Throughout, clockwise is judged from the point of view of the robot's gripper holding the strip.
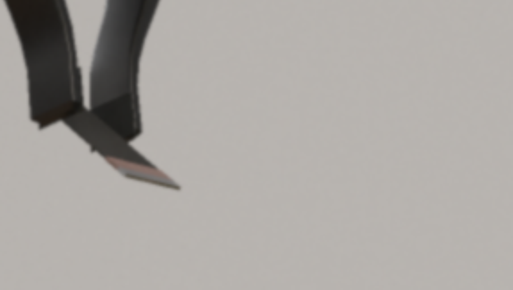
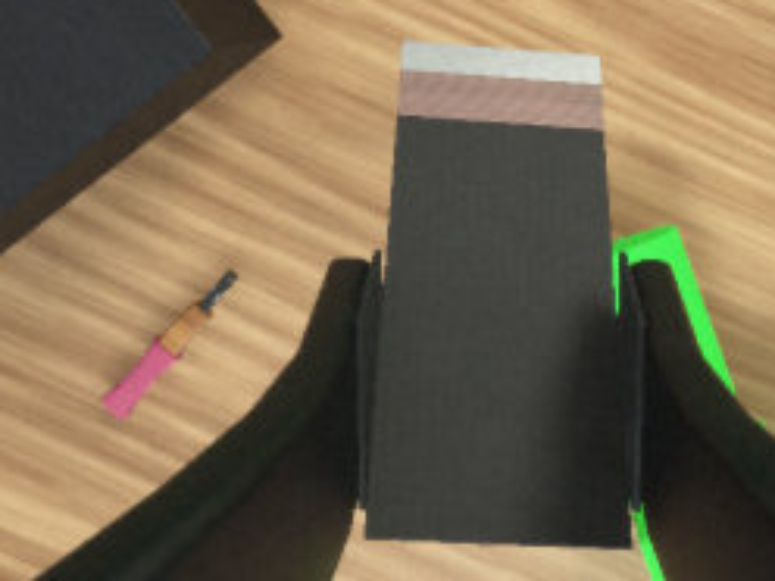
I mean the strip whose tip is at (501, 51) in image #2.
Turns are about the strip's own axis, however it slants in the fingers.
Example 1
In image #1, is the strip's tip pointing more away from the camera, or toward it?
Toward

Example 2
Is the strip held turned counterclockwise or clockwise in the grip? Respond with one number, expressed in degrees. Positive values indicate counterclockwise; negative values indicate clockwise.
-6.9
